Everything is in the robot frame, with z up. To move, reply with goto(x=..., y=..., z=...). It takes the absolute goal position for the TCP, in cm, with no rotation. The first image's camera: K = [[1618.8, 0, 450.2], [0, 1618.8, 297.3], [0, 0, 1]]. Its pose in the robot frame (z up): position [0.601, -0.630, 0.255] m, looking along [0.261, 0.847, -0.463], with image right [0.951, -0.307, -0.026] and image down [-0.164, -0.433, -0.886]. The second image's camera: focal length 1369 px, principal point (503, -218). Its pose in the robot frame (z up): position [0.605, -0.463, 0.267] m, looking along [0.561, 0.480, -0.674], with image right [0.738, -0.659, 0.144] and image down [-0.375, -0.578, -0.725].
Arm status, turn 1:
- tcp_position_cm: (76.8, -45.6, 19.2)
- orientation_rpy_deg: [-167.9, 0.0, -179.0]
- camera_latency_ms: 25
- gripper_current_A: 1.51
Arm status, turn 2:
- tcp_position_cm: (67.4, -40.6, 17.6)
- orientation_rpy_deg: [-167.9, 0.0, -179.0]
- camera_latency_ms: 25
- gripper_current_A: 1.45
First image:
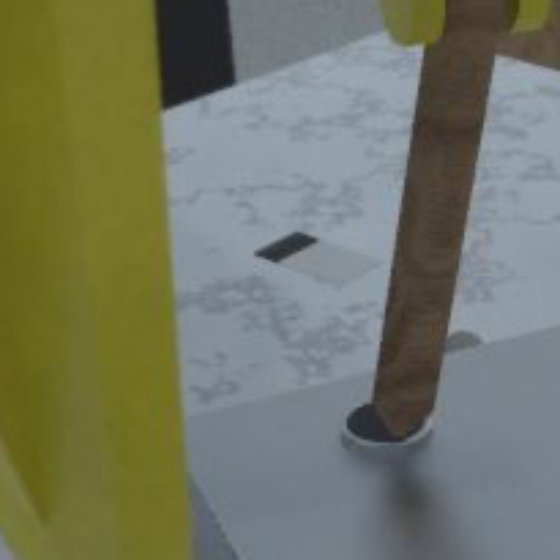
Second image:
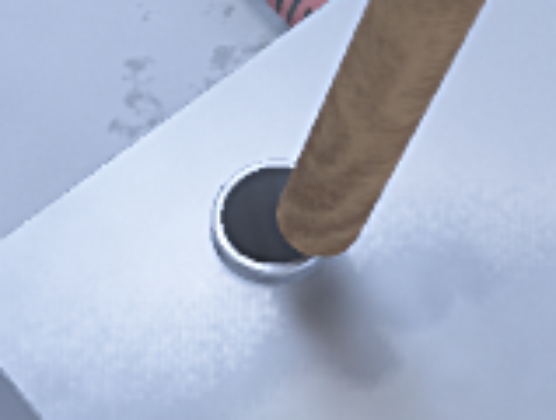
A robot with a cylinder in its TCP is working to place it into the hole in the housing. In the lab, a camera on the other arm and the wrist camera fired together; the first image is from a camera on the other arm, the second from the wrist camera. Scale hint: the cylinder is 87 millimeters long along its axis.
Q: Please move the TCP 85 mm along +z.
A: goto(x=67.4, y=-40.6, z=26.1)
